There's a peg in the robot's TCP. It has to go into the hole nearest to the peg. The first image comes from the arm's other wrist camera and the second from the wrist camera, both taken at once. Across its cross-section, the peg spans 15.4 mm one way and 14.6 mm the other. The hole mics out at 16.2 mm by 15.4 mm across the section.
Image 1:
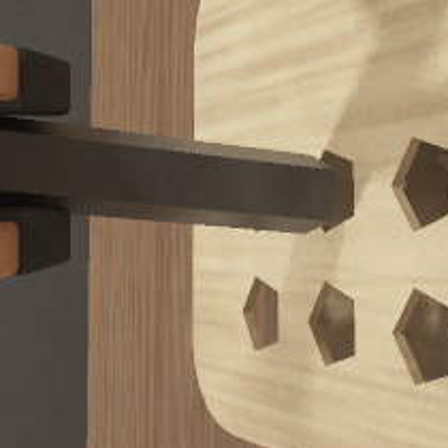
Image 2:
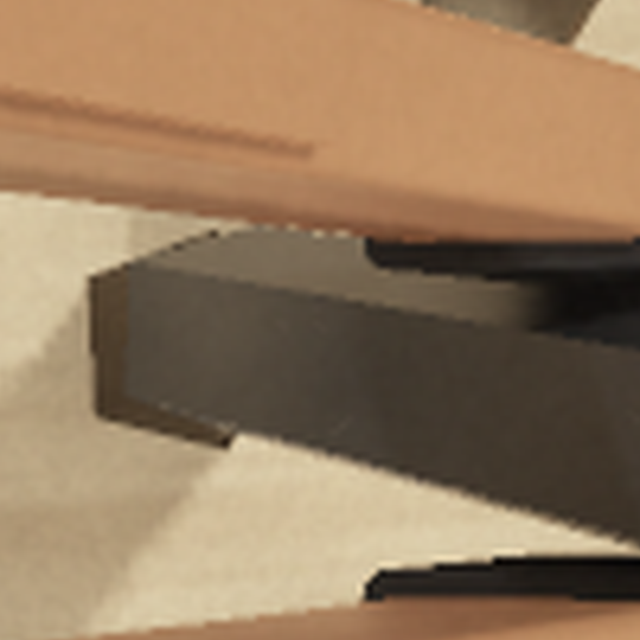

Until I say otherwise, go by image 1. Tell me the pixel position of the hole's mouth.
[332, 190]
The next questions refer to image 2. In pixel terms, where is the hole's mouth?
[186, 342]
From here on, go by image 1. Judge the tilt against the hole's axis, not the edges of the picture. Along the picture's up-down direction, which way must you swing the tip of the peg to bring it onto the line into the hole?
Upward
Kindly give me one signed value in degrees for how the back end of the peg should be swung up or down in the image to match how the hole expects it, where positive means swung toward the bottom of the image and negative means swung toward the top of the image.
+4°
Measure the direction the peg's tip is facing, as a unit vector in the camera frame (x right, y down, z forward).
[0.91, 0.10, 0.41]
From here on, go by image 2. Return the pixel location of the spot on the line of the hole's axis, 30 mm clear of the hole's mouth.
[355, 351]
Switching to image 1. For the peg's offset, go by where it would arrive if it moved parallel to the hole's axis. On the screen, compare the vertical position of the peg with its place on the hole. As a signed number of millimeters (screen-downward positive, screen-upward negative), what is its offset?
+0.9 mm
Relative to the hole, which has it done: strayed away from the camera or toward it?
away
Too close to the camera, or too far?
Too far.
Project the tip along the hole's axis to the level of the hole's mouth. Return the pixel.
[328, 195]
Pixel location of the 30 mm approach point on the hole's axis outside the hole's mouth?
[191, 185]
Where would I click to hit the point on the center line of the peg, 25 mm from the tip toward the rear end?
[198, 182]
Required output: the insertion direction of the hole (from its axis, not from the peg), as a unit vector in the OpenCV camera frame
[0.91, 0.04, 0.41]
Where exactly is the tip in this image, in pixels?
[315, 194]
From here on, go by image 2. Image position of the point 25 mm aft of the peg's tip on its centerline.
[359, 360]
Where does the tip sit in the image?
[217, 330]
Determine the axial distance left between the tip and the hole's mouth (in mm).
3.0
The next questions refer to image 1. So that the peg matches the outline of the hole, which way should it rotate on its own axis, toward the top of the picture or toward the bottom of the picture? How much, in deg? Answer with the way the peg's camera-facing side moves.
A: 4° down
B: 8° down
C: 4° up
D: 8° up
C
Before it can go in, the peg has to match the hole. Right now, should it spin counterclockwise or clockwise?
counterclockwise
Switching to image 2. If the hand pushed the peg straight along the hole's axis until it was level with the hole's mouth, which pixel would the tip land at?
[202, 329]
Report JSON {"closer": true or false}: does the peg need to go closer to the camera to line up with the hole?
{"closer": true}
